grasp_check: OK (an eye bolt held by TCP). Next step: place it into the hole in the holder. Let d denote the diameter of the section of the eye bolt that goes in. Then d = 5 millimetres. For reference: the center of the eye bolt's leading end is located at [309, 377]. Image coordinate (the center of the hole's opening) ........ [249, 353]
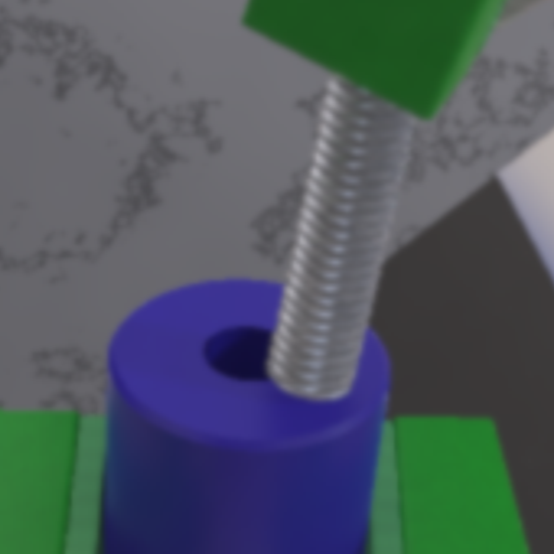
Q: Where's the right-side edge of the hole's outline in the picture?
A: [296, 357]
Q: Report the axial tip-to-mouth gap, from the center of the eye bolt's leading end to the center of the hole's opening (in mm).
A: 0 mm
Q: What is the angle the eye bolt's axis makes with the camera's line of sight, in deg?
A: 57.7°
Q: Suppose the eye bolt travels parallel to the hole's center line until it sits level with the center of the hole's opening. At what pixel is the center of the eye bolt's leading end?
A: [309, 383]
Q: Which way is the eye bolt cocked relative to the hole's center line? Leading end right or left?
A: Left
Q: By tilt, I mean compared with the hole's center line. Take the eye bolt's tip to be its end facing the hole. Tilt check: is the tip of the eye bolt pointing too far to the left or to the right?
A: left
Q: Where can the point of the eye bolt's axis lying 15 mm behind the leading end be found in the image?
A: [364, 135]
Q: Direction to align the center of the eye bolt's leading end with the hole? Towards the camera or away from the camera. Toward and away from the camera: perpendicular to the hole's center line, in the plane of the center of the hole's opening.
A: Away
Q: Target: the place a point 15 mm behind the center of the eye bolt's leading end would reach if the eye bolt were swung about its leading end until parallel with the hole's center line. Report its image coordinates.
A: [335, 140]
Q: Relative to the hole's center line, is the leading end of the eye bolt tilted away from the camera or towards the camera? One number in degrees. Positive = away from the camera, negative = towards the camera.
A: -4.1
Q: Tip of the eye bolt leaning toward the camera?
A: Yes
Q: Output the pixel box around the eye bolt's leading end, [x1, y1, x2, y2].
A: [267, 353, 351, 402]
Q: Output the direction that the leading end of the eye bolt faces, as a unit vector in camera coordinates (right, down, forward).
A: [-0.17, 0.87, 0.47]
